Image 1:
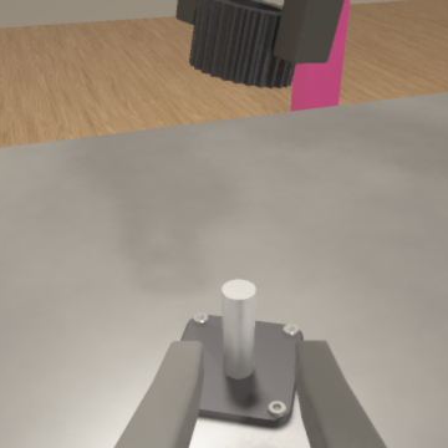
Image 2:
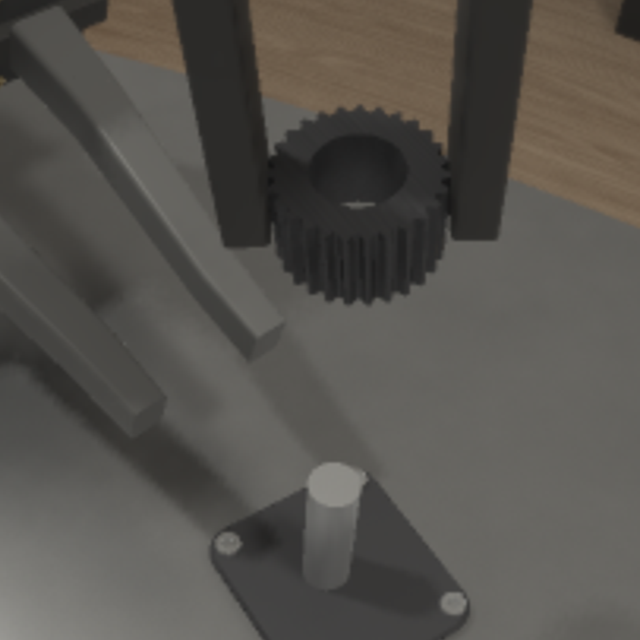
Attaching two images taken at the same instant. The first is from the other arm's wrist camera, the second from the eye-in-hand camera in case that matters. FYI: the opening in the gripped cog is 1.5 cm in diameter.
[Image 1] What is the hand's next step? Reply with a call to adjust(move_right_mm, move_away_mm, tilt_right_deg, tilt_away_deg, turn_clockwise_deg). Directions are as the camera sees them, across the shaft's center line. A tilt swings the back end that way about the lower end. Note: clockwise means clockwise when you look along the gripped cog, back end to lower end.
adjust(0.0, 0.0, -11, -3, 0)
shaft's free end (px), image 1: (238, 289)
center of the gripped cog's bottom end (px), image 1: (240, 72)
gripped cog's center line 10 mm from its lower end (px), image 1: (248, 31)
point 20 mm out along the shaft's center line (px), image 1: (239, 239)
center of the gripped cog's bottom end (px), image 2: (360, 236)
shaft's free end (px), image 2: (334, 484)
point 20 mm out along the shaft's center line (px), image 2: (340, 428)
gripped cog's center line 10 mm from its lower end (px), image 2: (358, 197)
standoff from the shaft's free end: 71.5 mm
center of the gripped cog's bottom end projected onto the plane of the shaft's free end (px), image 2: (334, 484)
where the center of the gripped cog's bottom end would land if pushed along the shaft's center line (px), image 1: (238, 289)
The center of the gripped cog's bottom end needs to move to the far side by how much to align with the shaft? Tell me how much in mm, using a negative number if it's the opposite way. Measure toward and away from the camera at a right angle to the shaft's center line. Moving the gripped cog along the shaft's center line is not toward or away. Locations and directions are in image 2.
0.0
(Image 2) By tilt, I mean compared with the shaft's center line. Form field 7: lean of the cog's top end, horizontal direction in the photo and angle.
Left, 5°
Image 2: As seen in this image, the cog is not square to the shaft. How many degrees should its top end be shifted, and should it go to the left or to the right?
5 degrees, to the right
